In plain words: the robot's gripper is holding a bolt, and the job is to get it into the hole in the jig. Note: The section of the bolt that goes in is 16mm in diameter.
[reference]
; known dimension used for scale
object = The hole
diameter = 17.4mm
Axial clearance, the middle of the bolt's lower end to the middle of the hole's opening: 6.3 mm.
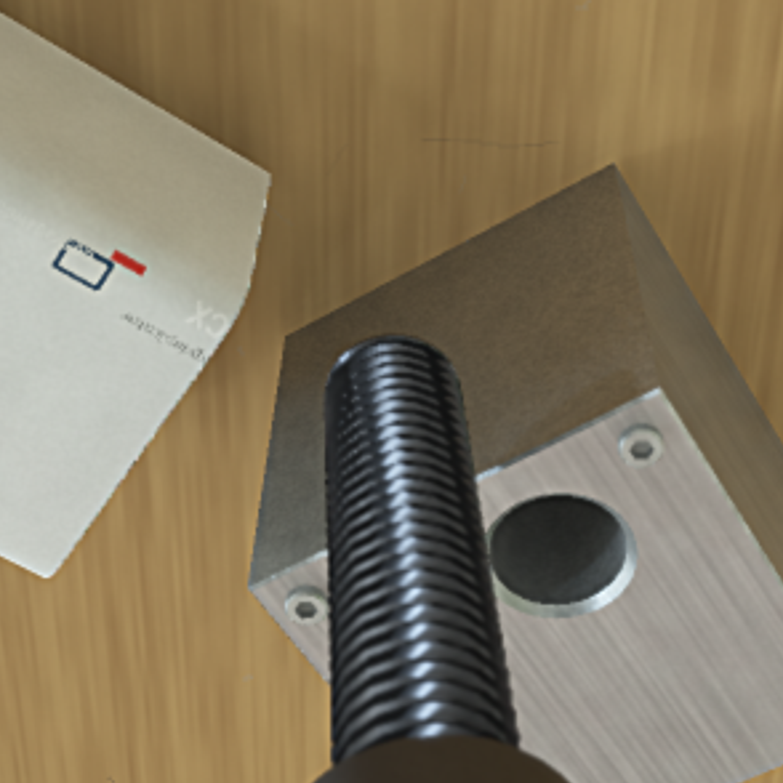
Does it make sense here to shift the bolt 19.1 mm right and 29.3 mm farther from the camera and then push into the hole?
Not yet. Tilt the bolt's rear end 4 degrees left and 3 degrees farther from the camera, pivoting on its tip. Then make that move, and slide it straight in.
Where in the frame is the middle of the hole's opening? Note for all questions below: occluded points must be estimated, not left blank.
(558, 557)
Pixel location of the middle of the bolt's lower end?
(392, 392)
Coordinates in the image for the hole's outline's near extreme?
(558, 500)
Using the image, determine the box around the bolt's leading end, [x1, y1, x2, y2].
[328, 335, 455, 446]
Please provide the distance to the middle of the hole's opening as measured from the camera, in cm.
21.8 cm
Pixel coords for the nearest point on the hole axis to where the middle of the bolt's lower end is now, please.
(561, 589)
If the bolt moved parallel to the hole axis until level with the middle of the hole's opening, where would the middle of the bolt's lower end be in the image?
(393, 362)
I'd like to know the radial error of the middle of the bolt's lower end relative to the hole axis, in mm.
34.9 mm
